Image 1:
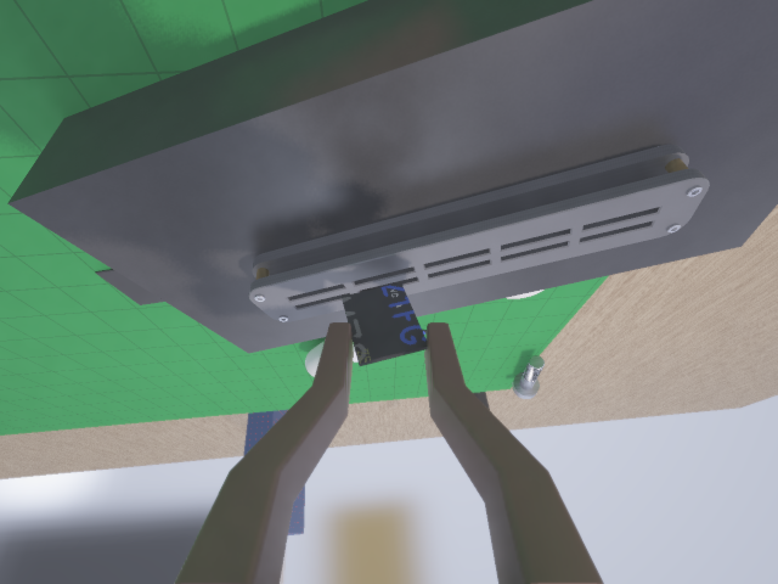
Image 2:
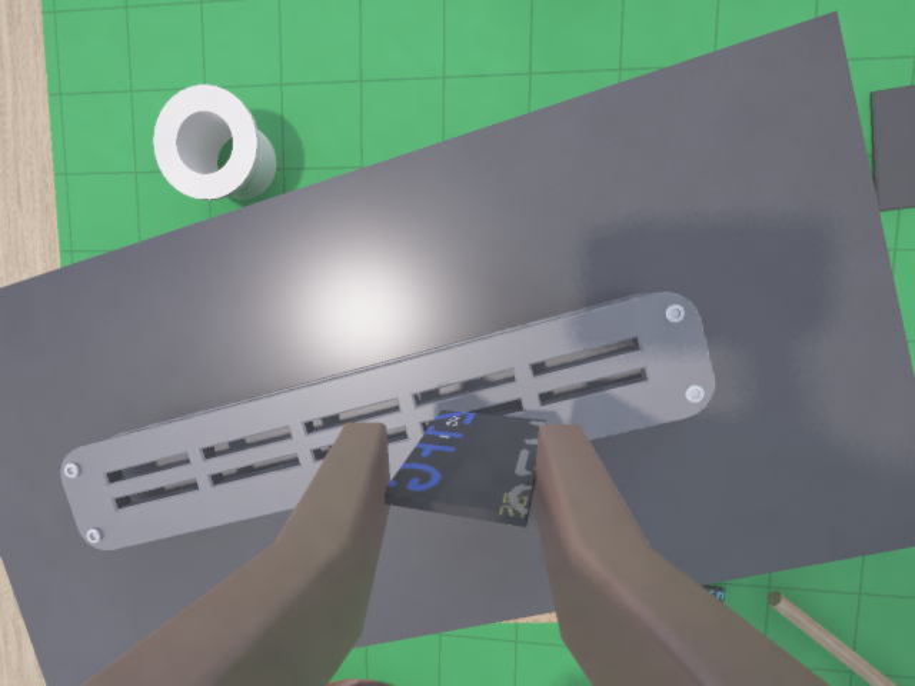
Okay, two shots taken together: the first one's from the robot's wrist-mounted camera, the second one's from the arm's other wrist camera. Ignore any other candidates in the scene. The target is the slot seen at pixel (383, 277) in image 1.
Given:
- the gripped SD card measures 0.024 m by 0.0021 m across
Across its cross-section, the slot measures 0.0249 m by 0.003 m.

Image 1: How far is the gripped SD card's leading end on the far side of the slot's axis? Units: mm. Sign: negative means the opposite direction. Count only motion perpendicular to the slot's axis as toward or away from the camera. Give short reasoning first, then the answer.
Image 1: leading end at (371, 291), slot at (383, 277)
Image 2: leading end at (492, 418), slot at (471, 417)
Let g be the gap along the axis, d the offset away from image 1's camera, and s the offset to the right in image 1
s ≈ -5.0 mm
In image 1 it looks 5.0 mm out along the axis: 0.82 g + 0.58 d + 0.01 s = 5.0
In image 2 it looks -1.0 mm out along the axis: 0.27 g - 0.93 d + 0.27 s = -1.0
Solving: g = 5.3 mm, d = 1.2 mm
Answer: 1.2

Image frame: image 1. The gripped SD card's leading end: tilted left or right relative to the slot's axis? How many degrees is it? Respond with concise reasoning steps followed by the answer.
Leading end at (371, 291)
30 mm back along its center line: (392, 351)
If it were straight, that would be at (377, 363)
The difference has a component of 16.3 px right
At about 2.94 px/mm, that's 16.3 / 2.94 = 5.5 mm
Its rear end leans asin(5.5 / 30) = 11° that way, so its leading end points left
Answer: 11° left

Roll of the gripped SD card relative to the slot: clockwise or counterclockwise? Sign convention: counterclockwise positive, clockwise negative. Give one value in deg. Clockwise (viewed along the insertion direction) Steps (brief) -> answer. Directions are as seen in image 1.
Across its leading end, its midline runs from (341, 297) to (401, 284)
Matched to the slot, that would run from (343, 303) to (400, 278)
So it's rolled about 16° clockwise
Answer: -16

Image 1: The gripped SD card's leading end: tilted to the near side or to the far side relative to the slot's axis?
Far side
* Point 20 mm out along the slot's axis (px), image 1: (388, 321)
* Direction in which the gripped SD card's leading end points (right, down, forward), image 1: [-0.27, -0.67, 0.69]
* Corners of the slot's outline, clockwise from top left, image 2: (421, 423), (520, 399), (523, 411), (424, 435)
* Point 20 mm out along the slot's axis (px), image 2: (464, 444)
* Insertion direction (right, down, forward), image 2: [0.11, -0.09, 0.99]
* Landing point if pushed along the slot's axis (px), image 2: (492, 412)
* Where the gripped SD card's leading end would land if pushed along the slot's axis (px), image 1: (370, 279)
